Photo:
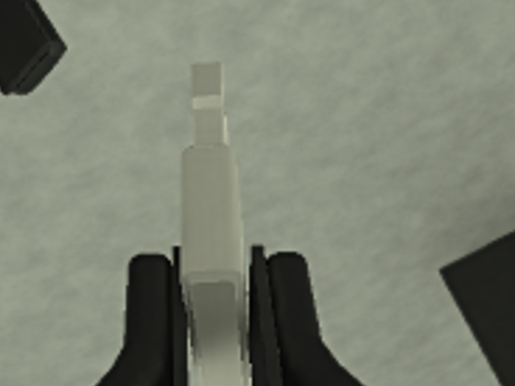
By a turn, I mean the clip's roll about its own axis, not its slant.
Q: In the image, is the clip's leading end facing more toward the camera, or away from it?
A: away

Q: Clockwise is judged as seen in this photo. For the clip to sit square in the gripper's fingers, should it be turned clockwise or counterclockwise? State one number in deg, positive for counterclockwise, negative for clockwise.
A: -6
